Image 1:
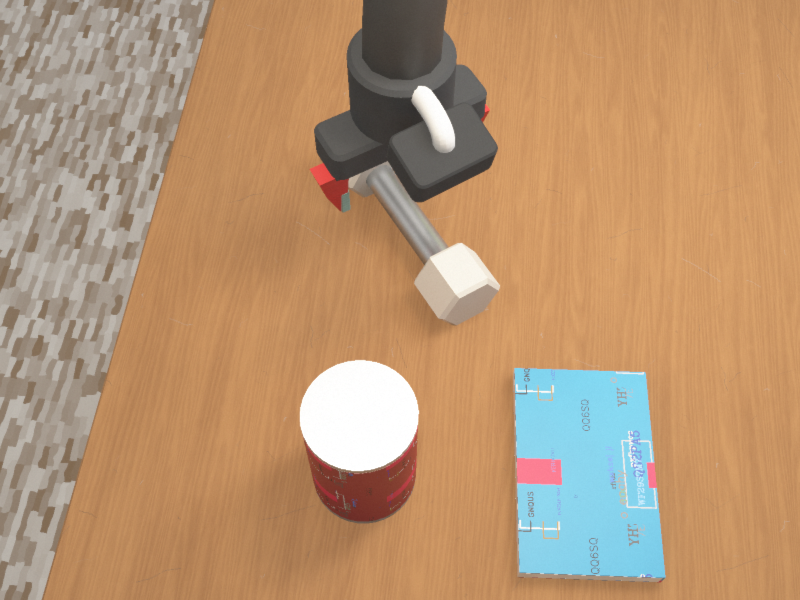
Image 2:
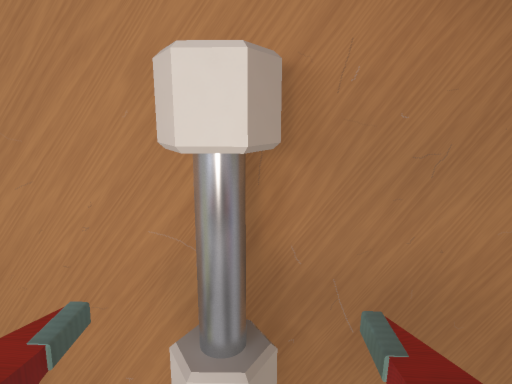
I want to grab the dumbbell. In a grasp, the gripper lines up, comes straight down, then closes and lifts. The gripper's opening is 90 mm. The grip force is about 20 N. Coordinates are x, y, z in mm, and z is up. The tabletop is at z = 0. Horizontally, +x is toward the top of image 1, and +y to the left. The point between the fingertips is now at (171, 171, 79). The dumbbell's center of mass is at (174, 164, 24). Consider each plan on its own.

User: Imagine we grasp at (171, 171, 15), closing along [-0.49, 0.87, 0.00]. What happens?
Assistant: It's held firmly, and lifts cleanly.

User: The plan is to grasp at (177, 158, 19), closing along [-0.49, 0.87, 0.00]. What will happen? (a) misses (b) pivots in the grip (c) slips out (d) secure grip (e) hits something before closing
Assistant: d

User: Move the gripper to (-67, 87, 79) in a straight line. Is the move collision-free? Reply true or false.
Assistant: false

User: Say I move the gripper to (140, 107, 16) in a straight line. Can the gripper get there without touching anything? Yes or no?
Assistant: No
